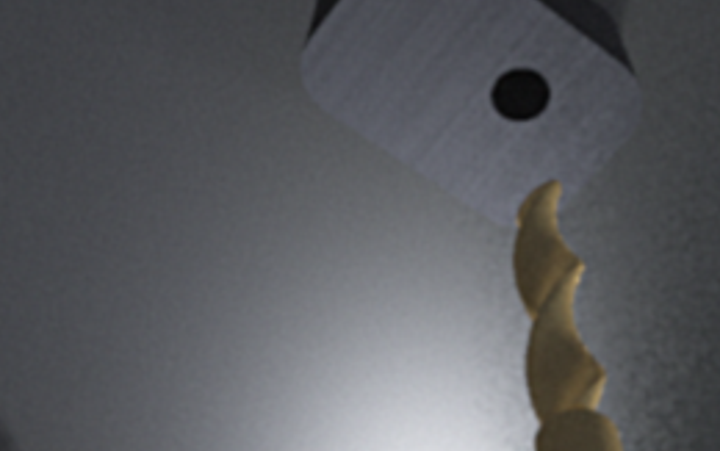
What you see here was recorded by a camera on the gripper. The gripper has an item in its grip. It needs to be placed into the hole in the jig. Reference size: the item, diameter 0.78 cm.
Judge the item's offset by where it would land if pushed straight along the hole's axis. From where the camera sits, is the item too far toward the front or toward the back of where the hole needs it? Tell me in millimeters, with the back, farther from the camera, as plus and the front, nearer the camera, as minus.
+3.0 mm
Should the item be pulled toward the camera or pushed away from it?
pulled
